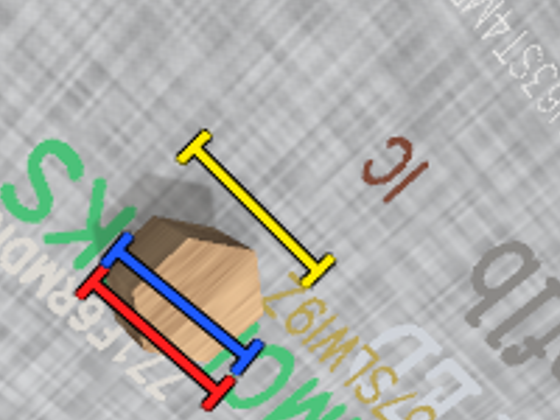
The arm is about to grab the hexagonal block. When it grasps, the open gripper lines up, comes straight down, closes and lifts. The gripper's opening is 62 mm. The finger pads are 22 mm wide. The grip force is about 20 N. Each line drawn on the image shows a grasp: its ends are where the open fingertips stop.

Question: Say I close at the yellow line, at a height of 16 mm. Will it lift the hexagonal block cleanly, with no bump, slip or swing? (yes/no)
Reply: no
